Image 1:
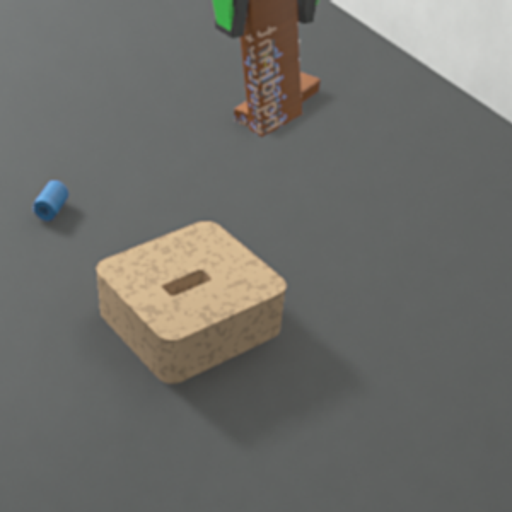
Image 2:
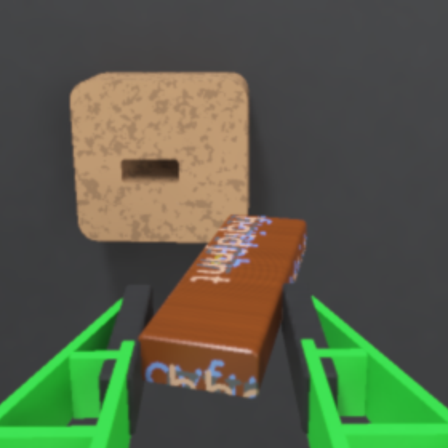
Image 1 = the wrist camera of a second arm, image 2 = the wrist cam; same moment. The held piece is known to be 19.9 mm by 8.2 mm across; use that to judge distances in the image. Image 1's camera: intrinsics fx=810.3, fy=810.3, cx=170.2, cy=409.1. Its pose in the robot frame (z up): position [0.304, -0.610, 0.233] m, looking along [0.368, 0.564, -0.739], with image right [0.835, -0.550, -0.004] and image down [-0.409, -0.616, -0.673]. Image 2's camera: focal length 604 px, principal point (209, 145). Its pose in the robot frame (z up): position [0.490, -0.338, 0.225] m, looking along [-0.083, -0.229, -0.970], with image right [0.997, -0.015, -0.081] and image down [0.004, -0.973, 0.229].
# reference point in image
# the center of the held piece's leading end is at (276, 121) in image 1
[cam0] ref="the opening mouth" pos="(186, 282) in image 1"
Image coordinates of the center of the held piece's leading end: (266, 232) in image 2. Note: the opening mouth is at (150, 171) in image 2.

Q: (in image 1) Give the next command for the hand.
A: Swing the held piece's tail end 9° right and 6° farther from the camera, pivoting on its tip. Shift the held piece 31.1 mm left and 25.2 mm closer to the camera. Then guide it straight in.
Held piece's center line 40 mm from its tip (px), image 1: (268, 17)
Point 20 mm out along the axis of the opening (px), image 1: (187, 242)
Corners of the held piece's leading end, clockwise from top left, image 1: (248, 129), (290, 105), (304, 114), (261, 138)
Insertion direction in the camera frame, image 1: [0.00, 0.67, 0.74]
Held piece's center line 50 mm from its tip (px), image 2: (214, 331)
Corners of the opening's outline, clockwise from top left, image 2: (120, 158), (178, 159), (179, 183), (121, 183)
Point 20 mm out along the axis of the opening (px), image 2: (139, 188)
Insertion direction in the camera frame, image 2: [0.08, -0.23, 0.97]
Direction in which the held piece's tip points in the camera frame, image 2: [0.27, -0.21, 0.94]
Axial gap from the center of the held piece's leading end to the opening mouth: 57.9 mm
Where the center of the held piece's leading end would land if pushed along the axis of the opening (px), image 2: (264, 170)
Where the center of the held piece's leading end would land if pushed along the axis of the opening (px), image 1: (263, 248)

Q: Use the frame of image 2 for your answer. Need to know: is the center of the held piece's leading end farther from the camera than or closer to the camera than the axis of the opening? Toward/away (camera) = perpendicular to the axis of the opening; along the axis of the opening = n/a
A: Closer

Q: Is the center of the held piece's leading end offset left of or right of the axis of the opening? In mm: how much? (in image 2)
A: Right, 37.9 mm
